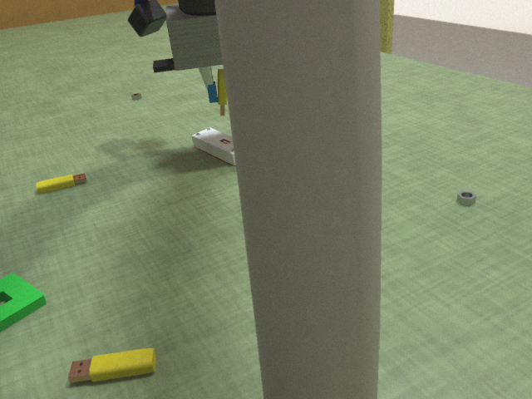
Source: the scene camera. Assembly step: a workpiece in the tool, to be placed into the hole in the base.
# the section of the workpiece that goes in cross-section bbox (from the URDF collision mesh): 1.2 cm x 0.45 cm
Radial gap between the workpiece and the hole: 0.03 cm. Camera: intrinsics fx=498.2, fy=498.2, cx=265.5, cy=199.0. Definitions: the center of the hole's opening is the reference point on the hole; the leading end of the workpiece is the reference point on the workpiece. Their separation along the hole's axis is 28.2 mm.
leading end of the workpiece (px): [222, 114]
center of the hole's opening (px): [225, 141]
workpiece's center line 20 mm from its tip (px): [222, 96]
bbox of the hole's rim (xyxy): [219, 139, 230, 143]
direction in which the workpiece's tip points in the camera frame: [-0.03, 0.92, 0.39]
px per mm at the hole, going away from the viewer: 0.4
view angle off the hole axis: 66 deg
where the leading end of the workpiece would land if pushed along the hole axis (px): [226, 138]
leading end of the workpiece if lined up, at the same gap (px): [220, 117]
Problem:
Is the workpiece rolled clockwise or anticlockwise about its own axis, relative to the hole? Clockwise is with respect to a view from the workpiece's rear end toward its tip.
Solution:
clockwise
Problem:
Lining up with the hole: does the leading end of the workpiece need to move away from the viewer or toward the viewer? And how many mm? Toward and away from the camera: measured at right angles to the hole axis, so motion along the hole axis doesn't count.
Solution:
Can't tell exactly from this view: probably between 16 mm toward and 4 mm toward. A closer look or another angle would help.
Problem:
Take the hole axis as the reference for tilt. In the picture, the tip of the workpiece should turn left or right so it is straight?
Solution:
right
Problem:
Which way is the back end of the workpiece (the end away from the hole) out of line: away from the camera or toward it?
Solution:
Away from the camera
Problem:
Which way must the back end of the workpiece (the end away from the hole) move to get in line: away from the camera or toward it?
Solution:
Toward it
